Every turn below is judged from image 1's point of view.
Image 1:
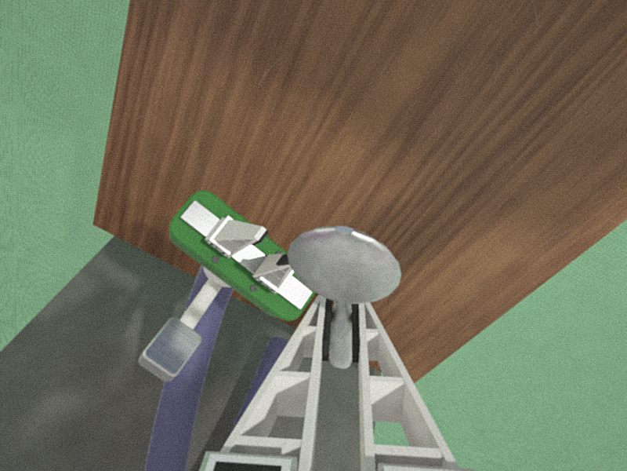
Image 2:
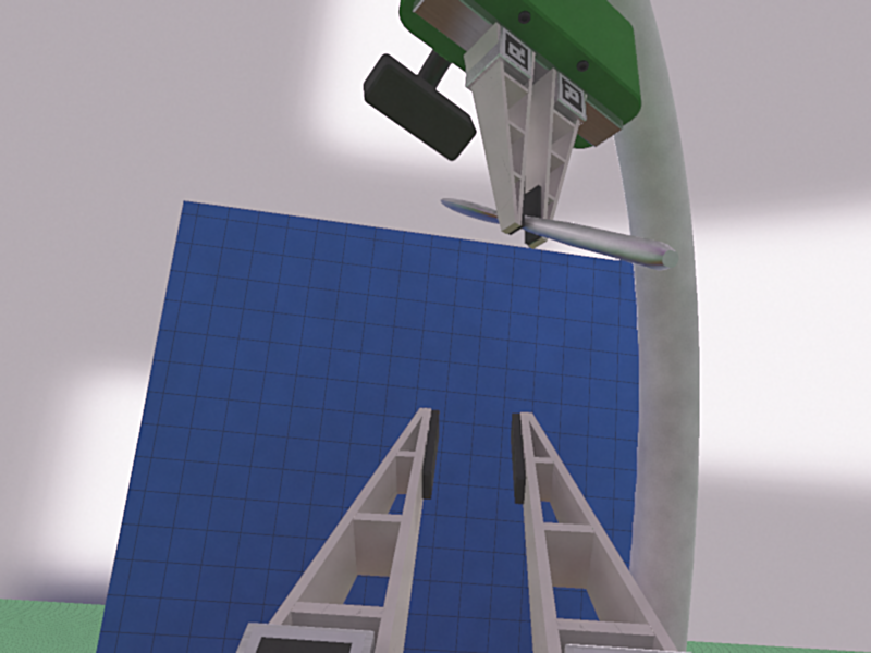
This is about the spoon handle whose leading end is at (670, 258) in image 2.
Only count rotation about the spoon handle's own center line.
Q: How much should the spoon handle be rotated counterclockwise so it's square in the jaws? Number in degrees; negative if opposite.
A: +9
